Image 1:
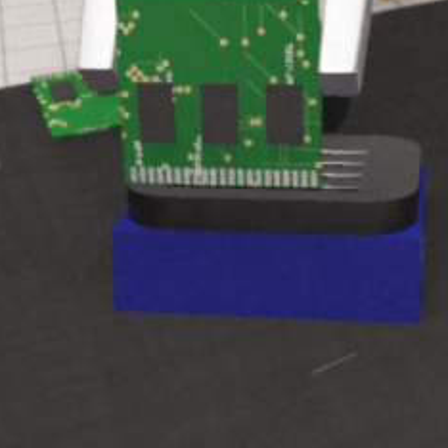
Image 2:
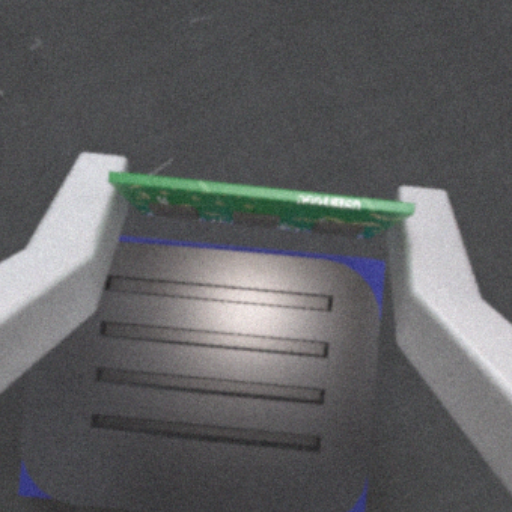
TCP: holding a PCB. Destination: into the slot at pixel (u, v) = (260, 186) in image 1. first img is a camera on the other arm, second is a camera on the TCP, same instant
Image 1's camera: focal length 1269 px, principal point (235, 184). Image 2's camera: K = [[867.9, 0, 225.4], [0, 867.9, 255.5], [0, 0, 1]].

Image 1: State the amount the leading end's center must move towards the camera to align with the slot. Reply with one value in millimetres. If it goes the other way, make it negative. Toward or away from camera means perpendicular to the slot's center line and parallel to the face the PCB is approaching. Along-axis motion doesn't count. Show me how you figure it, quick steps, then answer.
Leading end at (222, 185), slot at (260, 186)
Gap along the axis ≈ 5.0 mm
Pushed straight in, it lands at (223, 206)
Its miss has a component of 18.6 px closer to the camera
Scale that way ≈ 1.45 px/mm
Offset = 18.6 / 1.45 = 12.8 mm
Final answer: -12.8
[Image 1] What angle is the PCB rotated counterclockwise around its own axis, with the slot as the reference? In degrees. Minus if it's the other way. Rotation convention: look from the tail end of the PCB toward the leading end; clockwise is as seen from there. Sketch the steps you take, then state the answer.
Across its leading end, its midline runs from (127, 182) to (320, 187)
Matched to the slot, that would run from (127, 183) to (320, 186)
So it's rolled about 1° clockwise
Final answer: -1
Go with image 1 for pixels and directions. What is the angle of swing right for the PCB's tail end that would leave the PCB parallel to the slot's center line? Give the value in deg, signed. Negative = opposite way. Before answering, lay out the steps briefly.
Leading end at (222, 185)
30 mm back along its center line: (217, 51)
If it were straight, that would be at (218, 51)
The difference has a component of 0.8 px left
At about 4.71 px/mm, that's 0.8 / 4.71 = 0.2 mm
Its tail end leans asin(0.2 / 30) = 0° that way
Final answer: 0
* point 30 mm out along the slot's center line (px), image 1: (257, 59)
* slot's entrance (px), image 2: (217, 293)
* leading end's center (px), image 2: (256, 222)
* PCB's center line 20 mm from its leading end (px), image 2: (257, 211)
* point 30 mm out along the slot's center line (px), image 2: (211, 290)
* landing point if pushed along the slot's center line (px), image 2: (255, 224)
